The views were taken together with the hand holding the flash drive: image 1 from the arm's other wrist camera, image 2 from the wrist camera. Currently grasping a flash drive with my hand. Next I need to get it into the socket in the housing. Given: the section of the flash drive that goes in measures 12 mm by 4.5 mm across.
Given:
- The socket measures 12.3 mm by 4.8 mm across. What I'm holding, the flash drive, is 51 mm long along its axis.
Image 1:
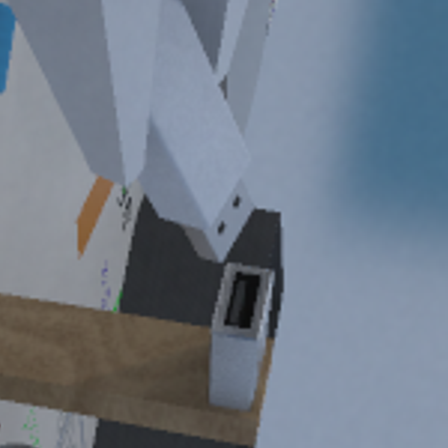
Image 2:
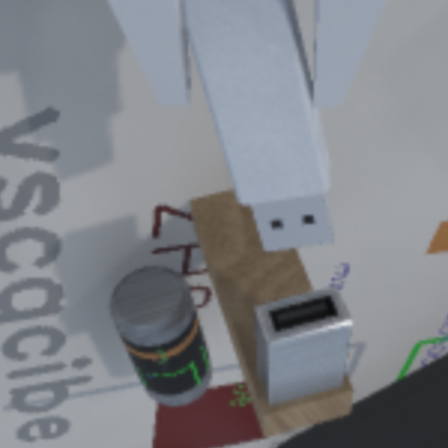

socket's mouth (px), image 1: (242, 299)
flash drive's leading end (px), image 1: (227, 231)
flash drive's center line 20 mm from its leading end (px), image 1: (189, 156)
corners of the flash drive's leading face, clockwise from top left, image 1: (232, 200), (255, 206), (221, 264), (198, 257)
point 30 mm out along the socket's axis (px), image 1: (251, 184)
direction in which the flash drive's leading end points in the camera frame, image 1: [0.31, 0.38, 0.87]
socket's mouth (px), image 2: (303, 313)
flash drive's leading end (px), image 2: (299, 239)
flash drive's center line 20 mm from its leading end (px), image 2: (274, 142)
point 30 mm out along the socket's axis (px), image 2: (308, 209)
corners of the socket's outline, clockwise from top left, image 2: (267, 311), (330, 294), (339, 315), (275, 332)
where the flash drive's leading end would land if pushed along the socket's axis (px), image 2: (297, 298)
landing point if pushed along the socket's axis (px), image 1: (223, 296)
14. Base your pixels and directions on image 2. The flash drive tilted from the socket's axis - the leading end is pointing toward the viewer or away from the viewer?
toward
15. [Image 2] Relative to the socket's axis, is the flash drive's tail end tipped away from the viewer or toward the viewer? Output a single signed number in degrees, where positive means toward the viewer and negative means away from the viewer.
-13
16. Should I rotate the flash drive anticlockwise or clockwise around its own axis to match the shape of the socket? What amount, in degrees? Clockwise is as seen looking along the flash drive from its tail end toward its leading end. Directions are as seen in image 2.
19° anticlockwise
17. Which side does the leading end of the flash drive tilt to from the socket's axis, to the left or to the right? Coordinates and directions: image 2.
right
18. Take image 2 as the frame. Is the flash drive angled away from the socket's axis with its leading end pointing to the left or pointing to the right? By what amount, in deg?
13° right
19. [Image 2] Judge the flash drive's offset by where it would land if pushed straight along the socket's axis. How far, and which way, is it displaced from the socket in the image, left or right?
1.3 mm left
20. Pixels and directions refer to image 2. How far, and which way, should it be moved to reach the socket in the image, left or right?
1.3 mm right
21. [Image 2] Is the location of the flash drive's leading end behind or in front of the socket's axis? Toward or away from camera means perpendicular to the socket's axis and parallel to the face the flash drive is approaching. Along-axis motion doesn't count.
behind
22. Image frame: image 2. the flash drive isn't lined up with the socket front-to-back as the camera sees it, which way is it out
back, away from the camera
